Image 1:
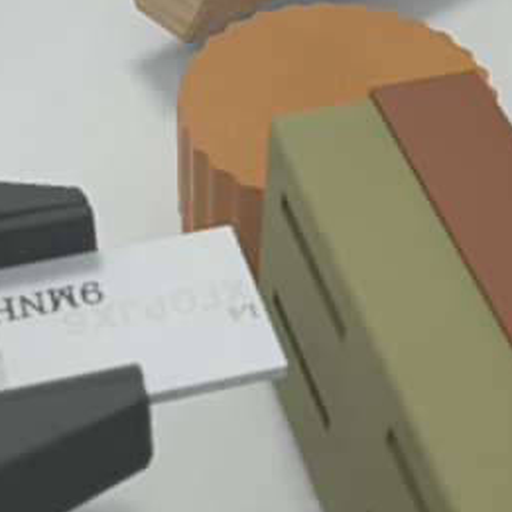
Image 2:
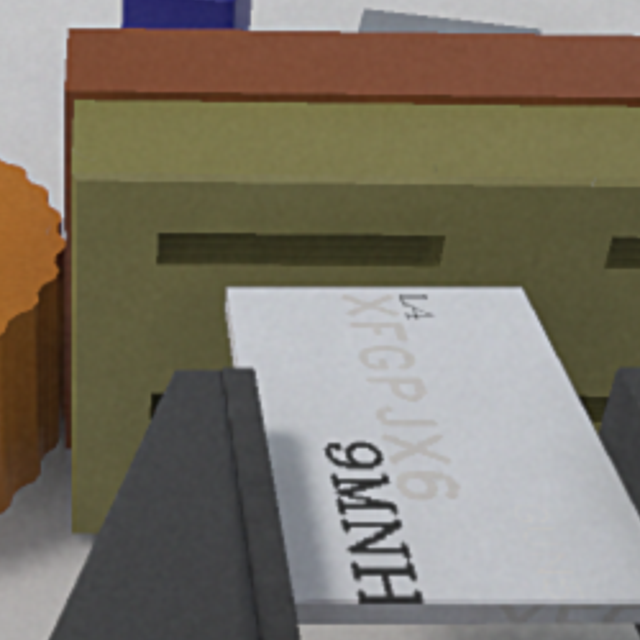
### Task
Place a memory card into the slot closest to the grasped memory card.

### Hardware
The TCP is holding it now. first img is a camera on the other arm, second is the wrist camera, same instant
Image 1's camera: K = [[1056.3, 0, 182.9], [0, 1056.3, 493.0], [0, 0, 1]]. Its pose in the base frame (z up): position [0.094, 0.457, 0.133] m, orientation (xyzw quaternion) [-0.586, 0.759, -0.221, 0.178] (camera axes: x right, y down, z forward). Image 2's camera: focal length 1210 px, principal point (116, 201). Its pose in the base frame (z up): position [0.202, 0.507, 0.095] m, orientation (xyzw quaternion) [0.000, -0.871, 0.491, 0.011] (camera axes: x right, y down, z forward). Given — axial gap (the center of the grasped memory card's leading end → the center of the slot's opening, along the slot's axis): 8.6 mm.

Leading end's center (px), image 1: (257, 297)
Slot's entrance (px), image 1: (311, 264)
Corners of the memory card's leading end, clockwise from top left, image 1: (230, 225), (288, 364), (286, 376), (230, 238)
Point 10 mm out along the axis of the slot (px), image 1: (235, 279)
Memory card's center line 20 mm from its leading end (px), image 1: (98, 329)
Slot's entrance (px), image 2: (300, 250)
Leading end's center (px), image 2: (372, 297)
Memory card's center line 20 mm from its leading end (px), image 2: (429, 470)
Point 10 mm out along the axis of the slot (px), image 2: (317, 318)
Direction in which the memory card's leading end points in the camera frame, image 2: [-0.01, -0.52, 0.86]
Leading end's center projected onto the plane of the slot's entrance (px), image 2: (354, 240)
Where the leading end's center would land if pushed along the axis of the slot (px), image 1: (324, 284)
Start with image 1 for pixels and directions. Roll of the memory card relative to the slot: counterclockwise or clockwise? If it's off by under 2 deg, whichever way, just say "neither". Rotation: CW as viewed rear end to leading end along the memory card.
neither
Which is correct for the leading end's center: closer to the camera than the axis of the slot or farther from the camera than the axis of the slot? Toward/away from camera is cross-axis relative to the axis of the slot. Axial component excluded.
Closer
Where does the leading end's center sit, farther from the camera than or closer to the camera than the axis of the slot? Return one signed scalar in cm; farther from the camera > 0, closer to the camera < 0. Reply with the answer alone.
-0.4
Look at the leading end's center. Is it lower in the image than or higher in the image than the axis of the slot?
Lower
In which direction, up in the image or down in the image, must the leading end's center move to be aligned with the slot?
Up
